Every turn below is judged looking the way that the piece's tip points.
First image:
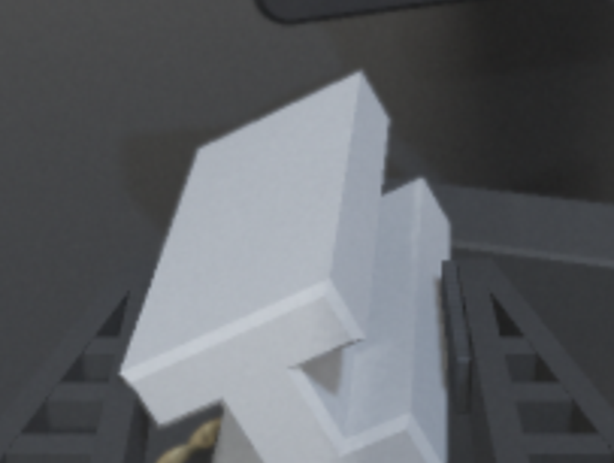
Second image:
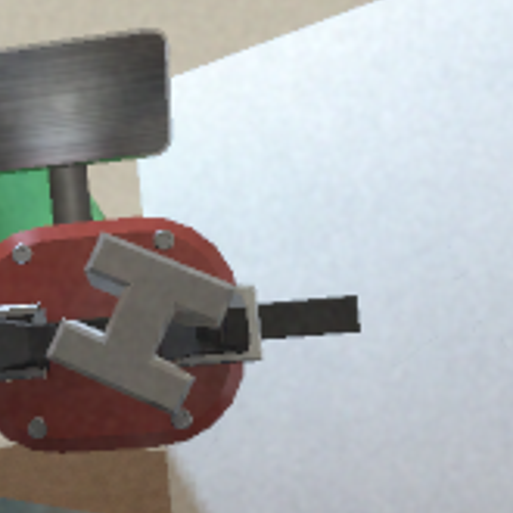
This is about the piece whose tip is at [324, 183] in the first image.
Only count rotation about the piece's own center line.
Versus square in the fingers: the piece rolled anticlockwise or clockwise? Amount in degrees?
anticlockwise, 29°
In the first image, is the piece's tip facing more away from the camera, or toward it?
away
